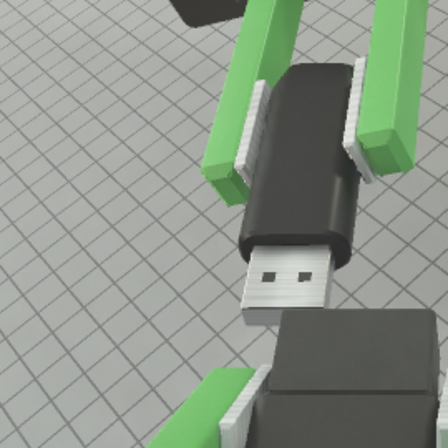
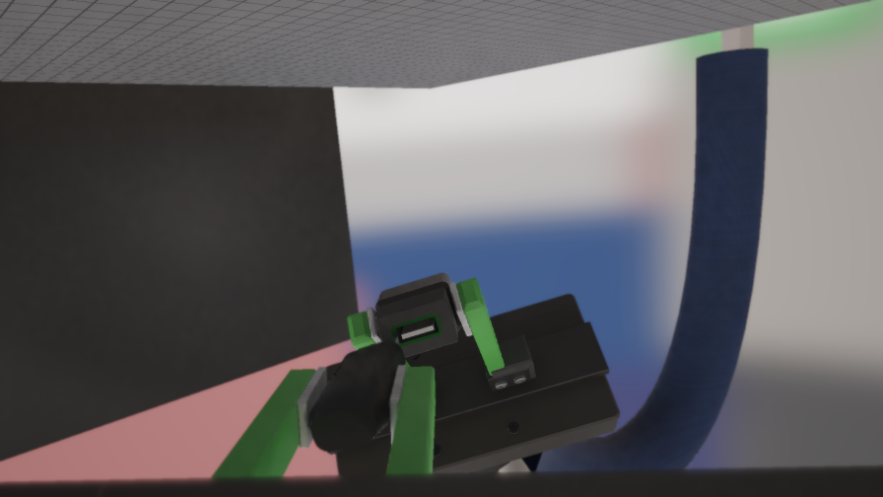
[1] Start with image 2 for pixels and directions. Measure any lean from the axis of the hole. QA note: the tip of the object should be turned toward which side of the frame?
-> Left
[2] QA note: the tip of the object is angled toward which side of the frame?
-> Right
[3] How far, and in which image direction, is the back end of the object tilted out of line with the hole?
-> 2.3° to the left
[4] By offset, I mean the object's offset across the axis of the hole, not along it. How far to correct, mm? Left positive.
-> -9.1 mm
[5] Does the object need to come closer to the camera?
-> Yes.
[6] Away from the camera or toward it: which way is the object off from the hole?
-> away
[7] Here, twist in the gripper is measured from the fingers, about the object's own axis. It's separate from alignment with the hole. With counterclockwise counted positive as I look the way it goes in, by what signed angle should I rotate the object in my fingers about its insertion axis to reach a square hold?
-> -16.8°
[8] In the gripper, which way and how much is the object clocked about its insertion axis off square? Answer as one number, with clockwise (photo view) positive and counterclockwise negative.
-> -16.8°
